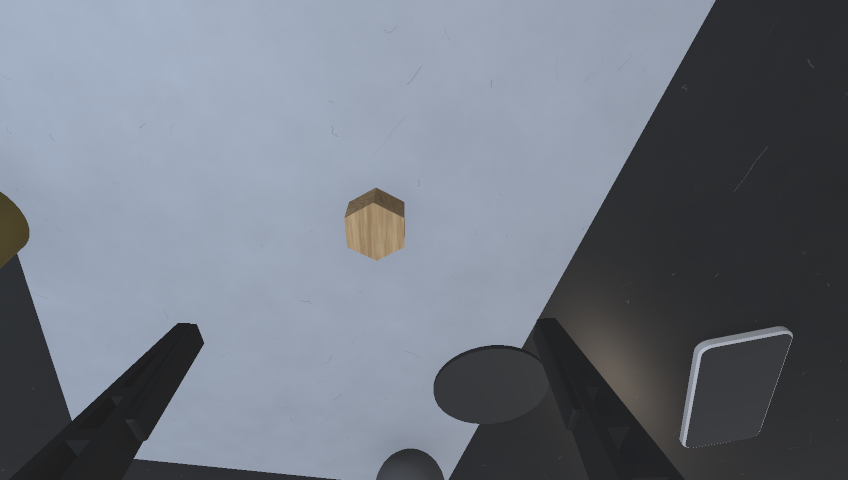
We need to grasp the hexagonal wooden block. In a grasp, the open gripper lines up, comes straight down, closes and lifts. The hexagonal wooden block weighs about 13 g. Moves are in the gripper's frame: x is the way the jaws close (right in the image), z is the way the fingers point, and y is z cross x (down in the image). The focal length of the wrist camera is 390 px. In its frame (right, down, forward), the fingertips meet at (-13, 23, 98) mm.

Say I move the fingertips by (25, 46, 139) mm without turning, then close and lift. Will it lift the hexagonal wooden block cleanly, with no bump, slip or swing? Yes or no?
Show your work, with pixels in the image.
Open fingertips: (366, 222) and (500, 221)
Their height above the table: 13 mm
Way in: a finger hits the hexagonal wooden block at (362, 224).
Answer: No

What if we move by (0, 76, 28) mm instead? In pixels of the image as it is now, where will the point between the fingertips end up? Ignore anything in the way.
(386, 414)

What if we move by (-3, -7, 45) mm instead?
(371, 220)
